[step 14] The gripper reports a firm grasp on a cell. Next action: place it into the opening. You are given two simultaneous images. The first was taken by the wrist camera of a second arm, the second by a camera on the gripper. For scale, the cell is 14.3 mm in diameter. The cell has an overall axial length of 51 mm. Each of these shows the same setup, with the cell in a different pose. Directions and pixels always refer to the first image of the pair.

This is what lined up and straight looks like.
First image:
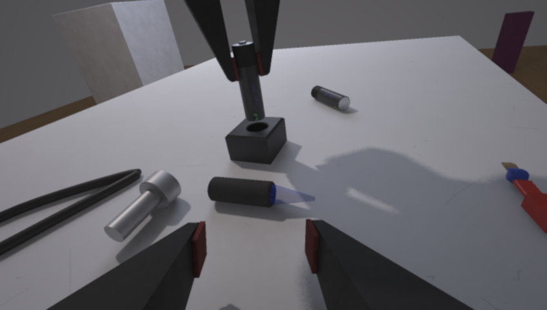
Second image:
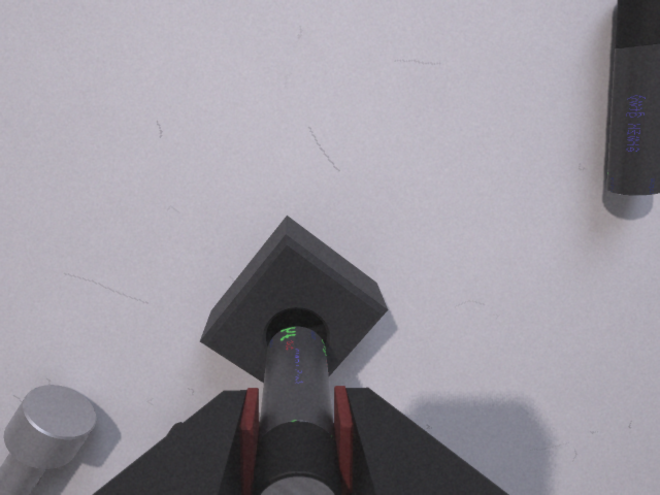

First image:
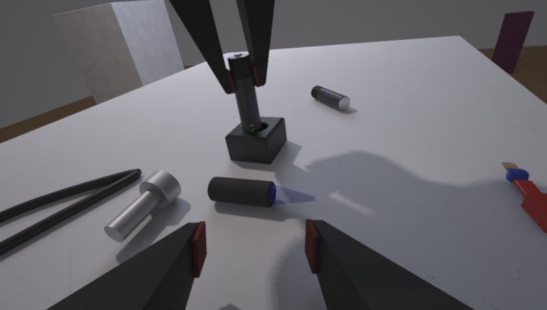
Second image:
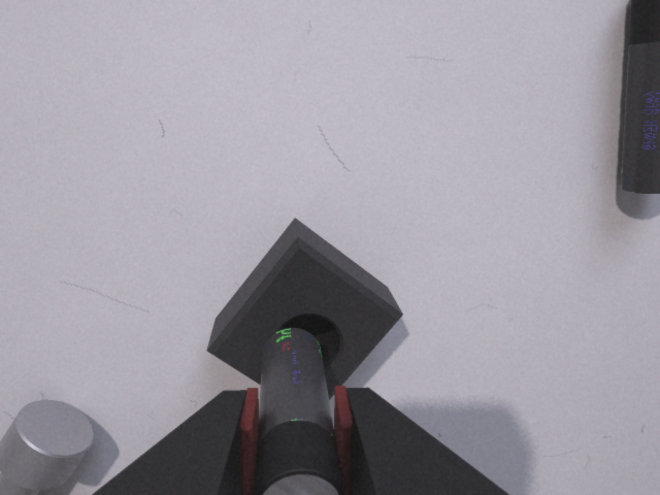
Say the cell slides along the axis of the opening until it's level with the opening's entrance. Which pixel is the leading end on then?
x=252, y=128

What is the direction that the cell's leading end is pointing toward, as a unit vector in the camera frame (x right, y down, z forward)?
[0.13, 0.85, 0.51]

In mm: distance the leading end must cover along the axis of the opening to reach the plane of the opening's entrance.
1.0 mm

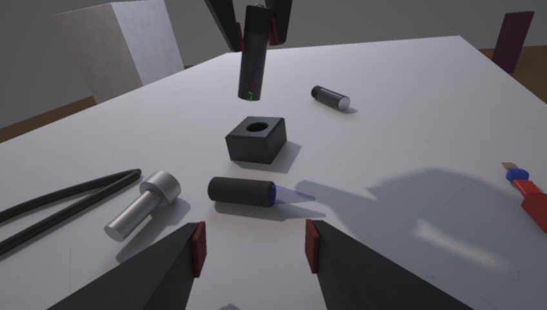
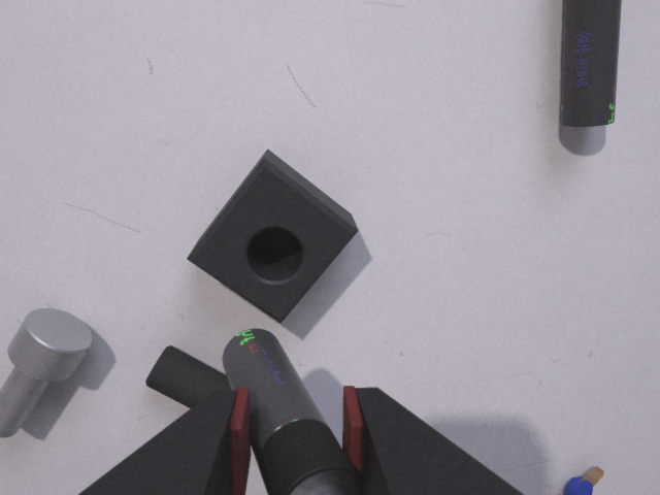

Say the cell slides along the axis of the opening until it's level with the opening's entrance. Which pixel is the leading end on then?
x=255, y=137

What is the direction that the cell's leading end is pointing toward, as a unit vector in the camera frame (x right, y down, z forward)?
[-0.16, 0.89, 0.44]

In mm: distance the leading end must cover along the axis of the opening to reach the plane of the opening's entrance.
27.6 mm

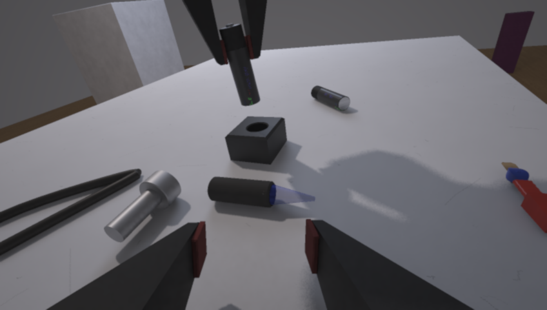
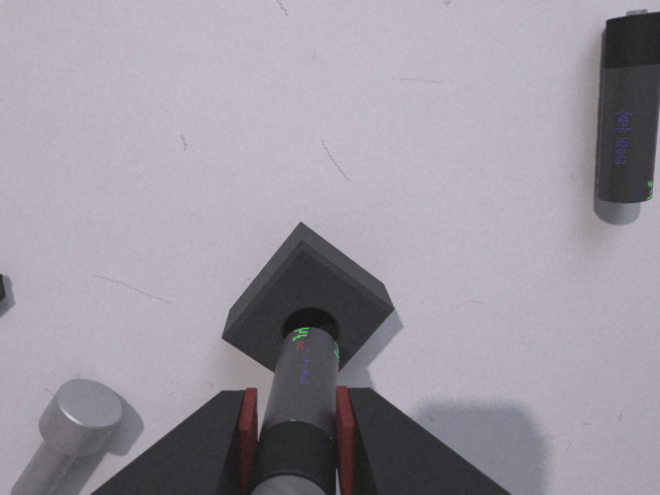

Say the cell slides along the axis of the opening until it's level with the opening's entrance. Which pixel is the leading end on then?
x=255, y=124

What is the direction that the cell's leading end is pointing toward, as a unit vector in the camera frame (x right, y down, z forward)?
[0.22, 0.83, 0.51]

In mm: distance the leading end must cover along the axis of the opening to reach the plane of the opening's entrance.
17.9 mm

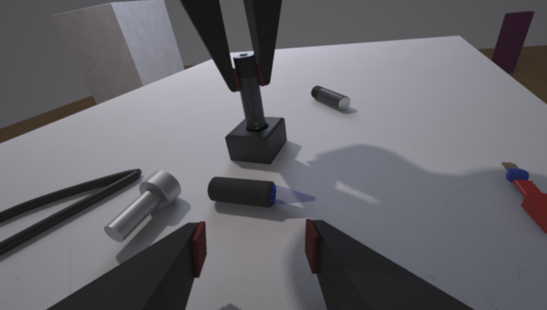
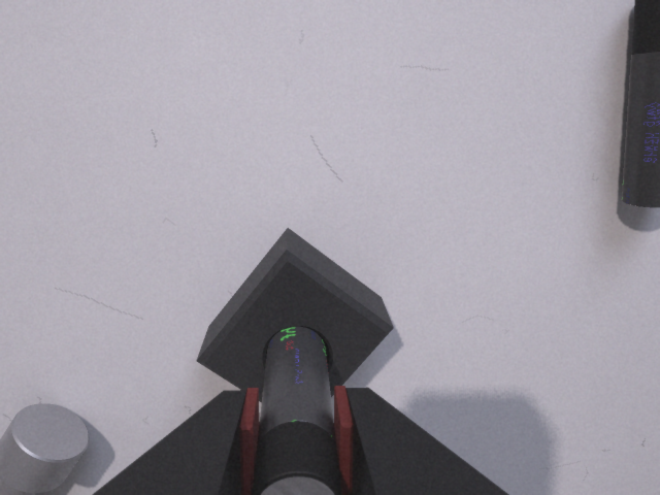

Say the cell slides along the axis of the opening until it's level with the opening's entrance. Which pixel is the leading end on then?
x=256, y=126

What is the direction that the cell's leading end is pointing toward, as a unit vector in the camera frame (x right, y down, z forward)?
[0.13, 0.85, 0.51]

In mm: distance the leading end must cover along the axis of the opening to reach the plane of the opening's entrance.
0.2 mm
